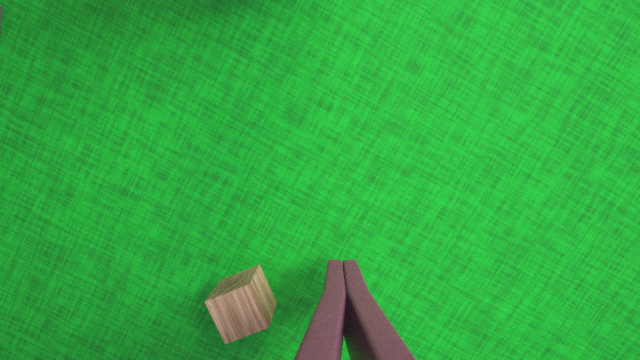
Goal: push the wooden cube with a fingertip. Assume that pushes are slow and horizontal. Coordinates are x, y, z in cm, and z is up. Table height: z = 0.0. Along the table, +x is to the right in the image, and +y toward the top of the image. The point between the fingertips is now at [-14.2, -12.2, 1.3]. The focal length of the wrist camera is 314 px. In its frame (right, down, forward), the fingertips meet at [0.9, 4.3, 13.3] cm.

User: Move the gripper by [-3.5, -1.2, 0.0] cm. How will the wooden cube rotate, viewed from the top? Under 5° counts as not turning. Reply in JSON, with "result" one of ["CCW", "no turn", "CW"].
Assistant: {"result": "CW"}

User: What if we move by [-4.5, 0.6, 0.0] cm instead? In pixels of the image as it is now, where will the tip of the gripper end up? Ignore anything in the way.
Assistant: [234, 267]
